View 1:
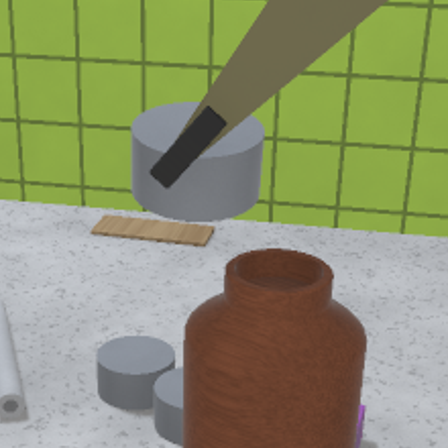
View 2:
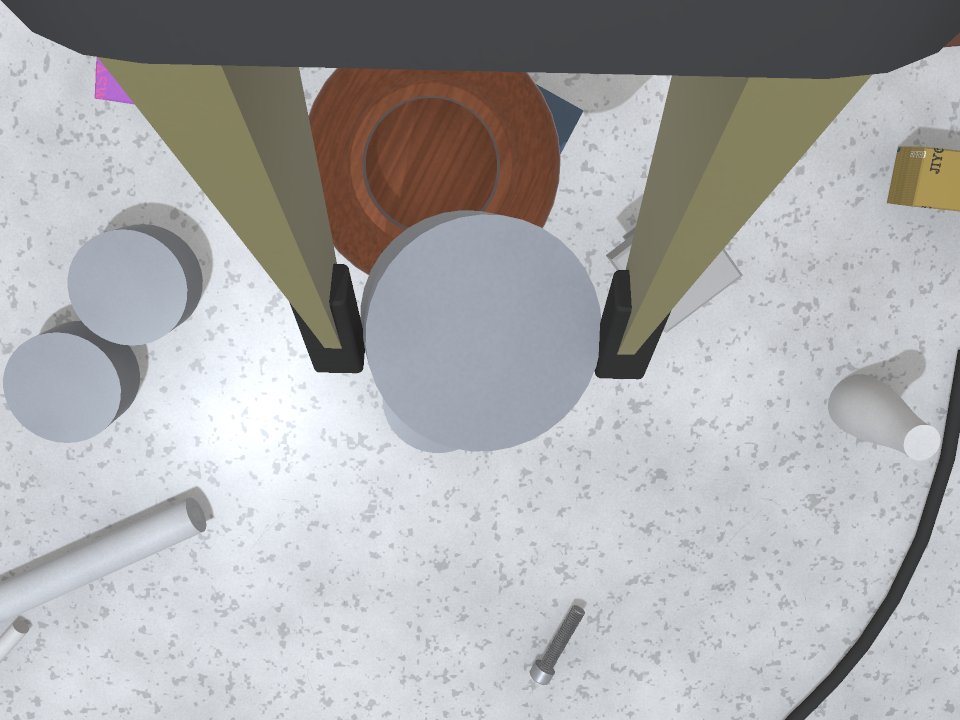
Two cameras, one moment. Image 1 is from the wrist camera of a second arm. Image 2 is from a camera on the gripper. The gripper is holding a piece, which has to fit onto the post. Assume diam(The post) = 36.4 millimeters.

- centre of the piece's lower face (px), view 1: (195, 191)
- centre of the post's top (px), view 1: (279, 269)
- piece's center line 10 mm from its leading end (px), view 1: (196, 162)
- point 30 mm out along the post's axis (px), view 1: (284, 184)
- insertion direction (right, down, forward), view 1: [-0.01, 0.88, 0.47]
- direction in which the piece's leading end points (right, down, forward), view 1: [-0.03, 0.82, 0.58]
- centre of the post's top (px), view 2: (431, 167)
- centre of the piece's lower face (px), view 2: (466, 317)
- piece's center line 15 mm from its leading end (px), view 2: (479, 329)
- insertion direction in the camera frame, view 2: [-0.05, -0.23, 0.97]
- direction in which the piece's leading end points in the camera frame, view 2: [-0.18, -0.19, 0.97]
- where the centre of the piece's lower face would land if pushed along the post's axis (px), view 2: (462, 293)
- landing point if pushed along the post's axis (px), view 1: (194, 270)
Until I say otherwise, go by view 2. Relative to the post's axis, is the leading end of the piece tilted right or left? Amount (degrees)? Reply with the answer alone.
7° left
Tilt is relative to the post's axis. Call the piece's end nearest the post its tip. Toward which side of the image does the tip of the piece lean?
Left
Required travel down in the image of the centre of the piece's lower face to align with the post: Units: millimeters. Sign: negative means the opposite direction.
-28
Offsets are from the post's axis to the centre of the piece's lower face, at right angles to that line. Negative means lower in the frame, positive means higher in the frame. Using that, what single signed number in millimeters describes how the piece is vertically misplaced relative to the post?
-28 mm
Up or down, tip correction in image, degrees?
Up 2°
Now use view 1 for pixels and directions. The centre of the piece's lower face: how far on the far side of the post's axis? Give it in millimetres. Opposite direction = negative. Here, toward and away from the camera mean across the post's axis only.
-3
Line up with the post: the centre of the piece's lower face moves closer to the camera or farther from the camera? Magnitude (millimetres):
3 mm farther
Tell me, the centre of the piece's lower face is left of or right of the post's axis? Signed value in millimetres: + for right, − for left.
-28
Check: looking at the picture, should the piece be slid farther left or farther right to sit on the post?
Farther right
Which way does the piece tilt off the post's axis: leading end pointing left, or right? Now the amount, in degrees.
1° left
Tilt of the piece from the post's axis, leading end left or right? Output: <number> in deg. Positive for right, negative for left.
-1
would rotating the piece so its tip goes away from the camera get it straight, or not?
no
